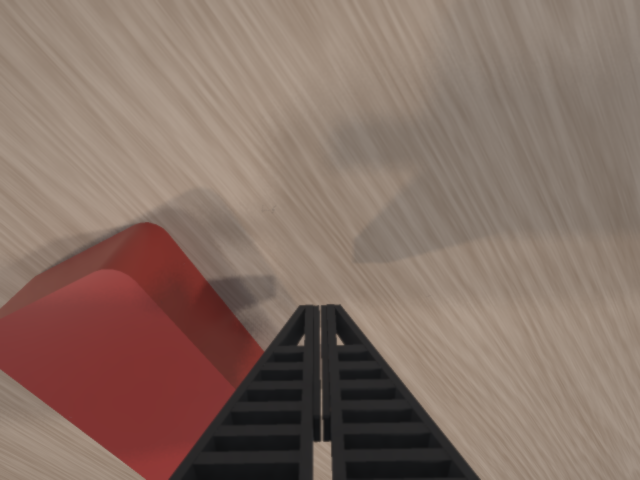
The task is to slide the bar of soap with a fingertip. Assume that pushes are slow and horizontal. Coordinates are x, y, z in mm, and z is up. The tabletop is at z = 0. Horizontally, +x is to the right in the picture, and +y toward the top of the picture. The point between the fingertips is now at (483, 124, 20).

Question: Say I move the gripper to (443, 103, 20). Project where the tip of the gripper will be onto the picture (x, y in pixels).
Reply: (185, 372)

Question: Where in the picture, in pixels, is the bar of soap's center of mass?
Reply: (156, 367)

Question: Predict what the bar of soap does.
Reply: It slides along with almost no turn.

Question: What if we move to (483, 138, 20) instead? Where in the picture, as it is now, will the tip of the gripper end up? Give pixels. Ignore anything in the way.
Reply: (320, 273)

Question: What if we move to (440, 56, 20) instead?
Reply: (200, 464)

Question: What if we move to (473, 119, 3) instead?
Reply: (289, 292)

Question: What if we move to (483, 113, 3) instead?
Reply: (319, 307)

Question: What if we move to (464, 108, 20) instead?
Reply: (254, 358)
